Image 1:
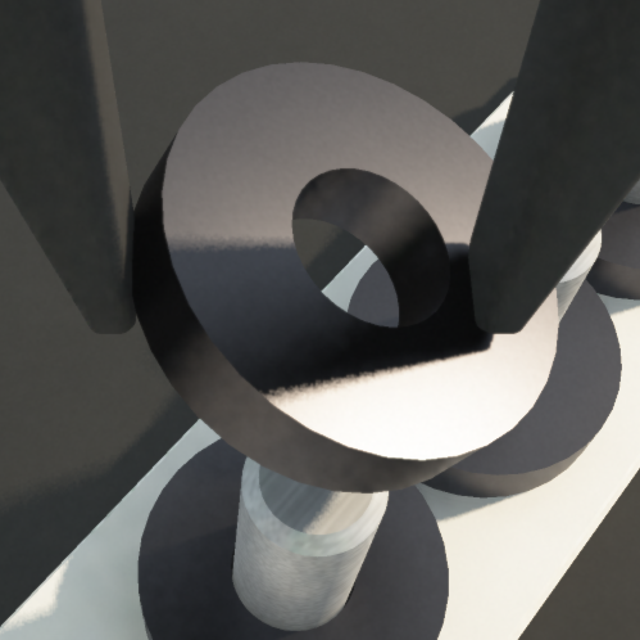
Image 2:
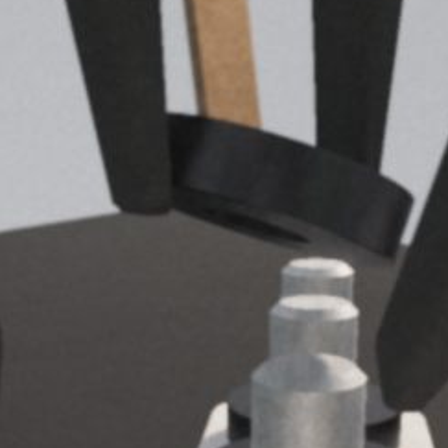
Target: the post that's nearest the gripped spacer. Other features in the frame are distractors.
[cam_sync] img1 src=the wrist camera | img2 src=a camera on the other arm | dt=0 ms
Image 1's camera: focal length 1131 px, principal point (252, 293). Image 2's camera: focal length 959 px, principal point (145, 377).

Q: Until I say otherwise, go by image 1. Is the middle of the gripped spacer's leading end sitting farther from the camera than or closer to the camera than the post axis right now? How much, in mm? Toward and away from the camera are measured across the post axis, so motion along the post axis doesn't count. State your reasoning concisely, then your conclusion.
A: Image 1: leading end at (325, 292), post at (316, 478)
Image 2: leading end at (255, 225), post at (308, 364)
Let g be the gap along the axis, d the offset away from image 1's camera, and s the offset to the right in image 1
s ≈ -3.6 mm
In image 1 it looks 19.9 mm out along the axis: 0.37 g + 0.93 d + 0.03 s = 19.9
In image 2 it looks 22.6 mm out along the axis: 0.97 g + 0.23 d + 0.11 s = 22.6
Solving: g = 20.5 mm, d = 13.3 mm
Final answer: farther, 13.3 mm

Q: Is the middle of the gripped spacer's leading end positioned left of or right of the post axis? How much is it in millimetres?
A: left, 3.6 mm

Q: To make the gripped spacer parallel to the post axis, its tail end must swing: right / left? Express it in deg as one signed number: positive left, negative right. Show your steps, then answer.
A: Leading end at (325, 292)
10 mm back along its center line: (370, 248)
If it were straight, that would be at (335, 243)
The difference has a component of 35.2 px right
At about 9.73 px/mm, that's 35.2 / 9.73 = 3.6 mm
Its tail end leans asin(3.6 / 10) = 21° that way, so its leading end points left
Final answer: 21
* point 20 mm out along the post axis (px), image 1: (334, 409)
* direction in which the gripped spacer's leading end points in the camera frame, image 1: [-0.41, 0.45, 0.79]
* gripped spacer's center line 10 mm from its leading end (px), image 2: (274, 166)
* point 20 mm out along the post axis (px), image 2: (312, 237)
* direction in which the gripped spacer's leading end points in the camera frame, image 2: [-0.30, 0.95, 0.08]
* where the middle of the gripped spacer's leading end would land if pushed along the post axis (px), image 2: (254, 347)
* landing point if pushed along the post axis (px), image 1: (309, 373)
